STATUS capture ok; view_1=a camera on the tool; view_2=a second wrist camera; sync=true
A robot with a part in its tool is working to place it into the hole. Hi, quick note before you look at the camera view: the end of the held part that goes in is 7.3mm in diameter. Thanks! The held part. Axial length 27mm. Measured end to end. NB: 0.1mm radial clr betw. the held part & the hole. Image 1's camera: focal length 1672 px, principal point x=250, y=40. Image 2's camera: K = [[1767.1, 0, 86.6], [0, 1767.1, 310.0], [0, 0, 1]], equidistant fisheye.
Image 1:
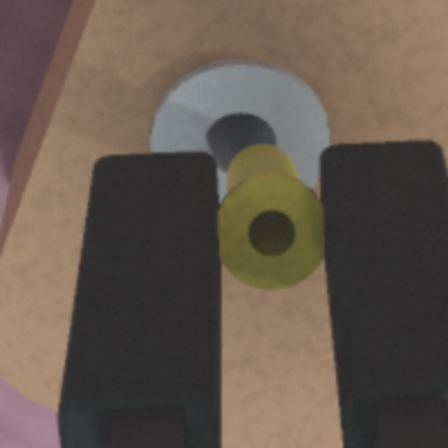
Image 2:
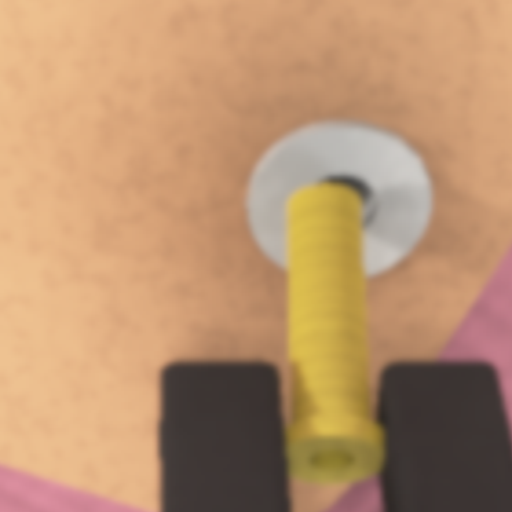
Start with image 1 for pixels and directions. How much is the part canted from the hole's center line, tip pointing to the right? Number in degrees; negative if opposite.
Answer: -1

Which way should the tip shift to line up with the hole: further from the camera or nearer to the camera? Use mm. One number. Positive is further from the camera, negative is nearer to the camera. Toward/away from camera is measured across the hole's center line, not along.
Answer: -2.3

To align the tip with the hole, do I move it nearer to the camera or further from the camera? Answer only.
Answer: Nearer

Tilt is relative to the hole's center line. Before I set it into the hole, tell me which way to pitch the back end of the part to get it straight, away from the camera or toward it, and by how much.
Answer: Away from the camera by 22°

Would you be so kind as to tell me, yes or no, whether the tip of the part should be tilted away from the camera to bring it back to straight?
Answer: No

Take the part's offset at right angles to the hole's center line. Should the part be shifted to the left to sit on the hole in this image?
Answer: Yes

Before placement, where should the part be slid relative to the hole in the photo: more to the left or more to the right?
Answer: It should be slid more to the left.
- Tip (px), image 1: x=262, y=180
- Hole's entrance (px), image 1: x=240, y=144
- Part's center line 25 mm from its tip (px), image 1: x=270, y=227
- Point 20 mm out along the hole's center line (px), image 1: x=242, y=254
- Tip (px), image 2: x=324, y=205
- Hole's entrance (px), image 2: x=340, y=206
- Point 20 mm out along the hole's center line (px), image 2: x=361, y=329
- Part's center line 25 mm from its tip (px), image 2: x=331, y=436
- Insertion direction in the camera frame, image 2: [0.02, -0.60, 0.80]
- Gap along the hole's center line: 3.3 mm
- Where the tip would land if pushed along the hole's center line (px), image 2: x=321, y=186
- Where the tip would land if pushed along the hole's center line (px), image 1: x=261, y=162
